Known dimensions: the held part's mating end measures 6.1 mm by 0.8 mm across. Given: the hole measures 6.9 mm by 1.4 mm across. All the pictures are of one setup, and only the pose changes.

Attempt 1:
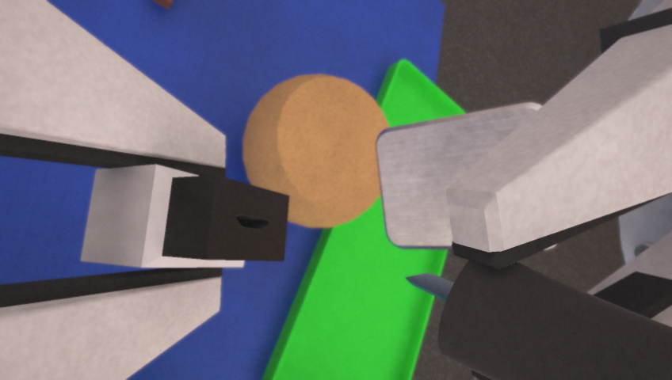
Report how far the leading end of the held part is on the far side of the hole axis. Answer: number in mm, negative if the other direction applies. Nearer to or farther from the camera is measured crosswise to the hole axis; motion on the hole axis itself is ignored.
+4

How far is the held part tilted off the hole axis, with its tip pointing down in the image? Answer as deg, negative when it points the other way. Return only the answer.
-17.9
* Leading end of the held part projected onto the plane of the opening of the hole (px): (266, 265)

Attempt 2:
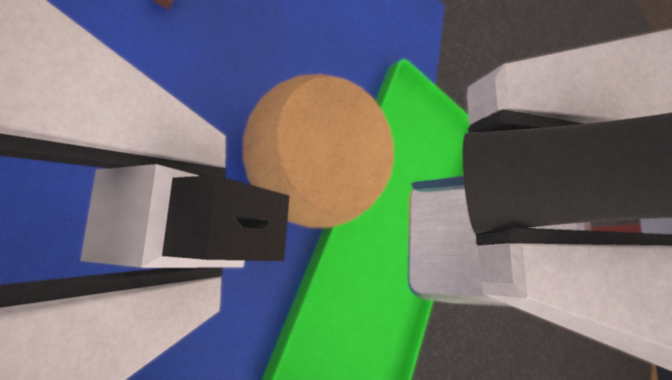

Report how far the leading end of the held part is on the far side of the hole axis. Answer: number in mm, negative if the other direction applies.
+6

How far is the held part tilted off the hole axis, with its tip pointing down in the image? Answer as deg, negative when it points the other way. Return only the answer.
+3.6
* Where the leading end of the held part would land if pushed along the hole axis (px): (281, 191)

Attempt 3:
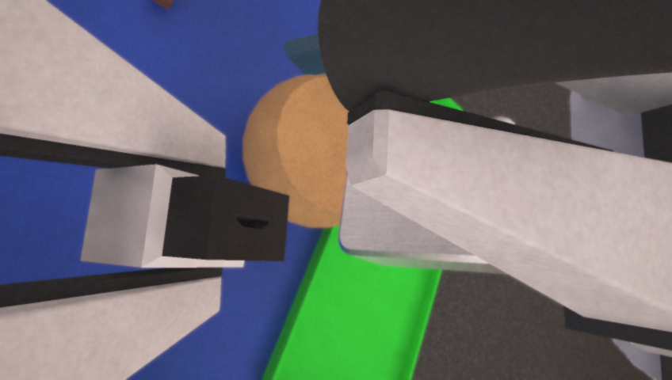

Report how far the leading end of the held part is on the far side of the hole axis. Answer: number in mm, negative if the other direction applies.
-5

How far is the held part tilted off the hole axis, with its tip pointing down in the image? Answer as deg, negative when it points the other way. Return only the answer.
-1.0
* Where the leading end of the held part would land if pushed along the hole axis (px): (209, 81)

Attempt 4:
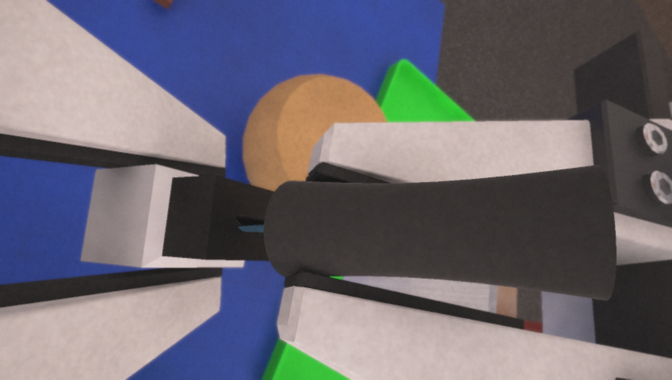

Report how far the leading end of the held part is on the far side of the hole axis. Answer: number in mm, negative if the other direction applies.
-2

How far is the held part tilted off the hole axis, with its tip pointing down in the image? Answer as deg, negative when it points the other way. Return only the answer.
+0.8
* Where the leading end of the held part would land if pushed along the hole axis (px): (245, 227)

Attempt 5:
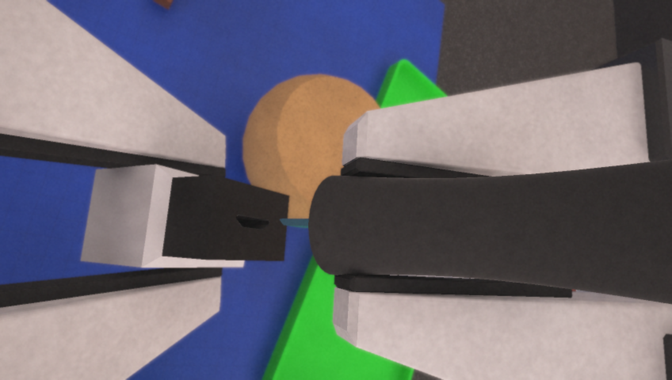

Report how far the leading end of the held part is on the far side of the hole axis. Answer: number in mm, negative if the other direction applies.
0

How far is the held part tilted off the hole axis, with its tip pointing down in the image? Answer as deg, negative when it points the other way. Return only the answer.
0.0
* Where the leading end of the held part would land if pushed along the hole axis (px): (253, 223)

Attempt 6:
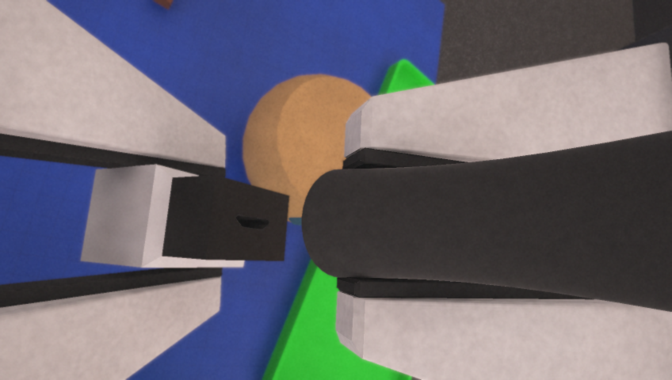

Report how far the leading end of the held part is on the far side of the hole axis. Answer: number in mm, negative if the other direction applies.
-1

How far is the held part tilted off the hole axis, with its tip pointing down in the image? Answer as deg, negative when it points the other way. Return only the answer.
+0.9
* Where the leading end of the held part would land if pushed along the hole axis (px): (246, 221)

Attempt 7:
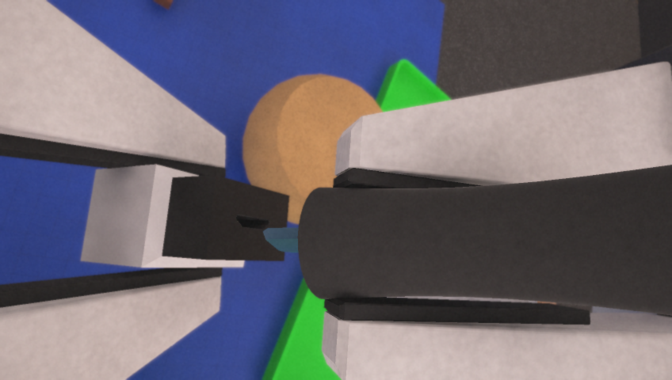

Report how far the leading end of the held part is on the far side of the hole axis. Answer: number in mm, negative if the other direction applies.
-5

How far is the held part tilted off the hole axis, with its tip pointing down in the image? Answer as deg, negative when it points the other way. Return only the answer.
+2.6
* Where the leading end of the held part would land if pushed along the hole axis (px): (227, 240)

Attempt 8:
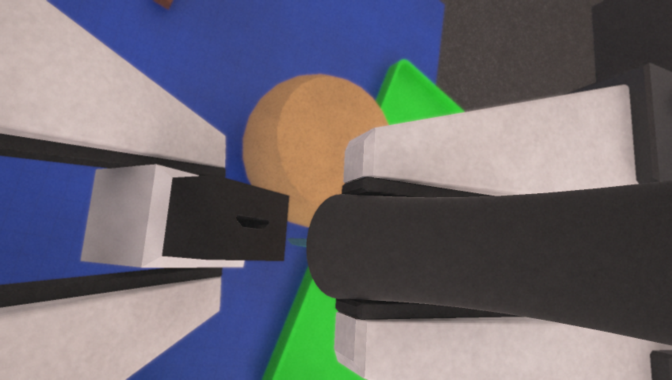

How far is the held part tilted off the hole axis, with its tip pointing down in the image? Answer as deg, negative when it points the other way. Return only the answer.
+0.2
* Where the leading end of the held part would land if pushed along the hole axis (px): (252, 241)
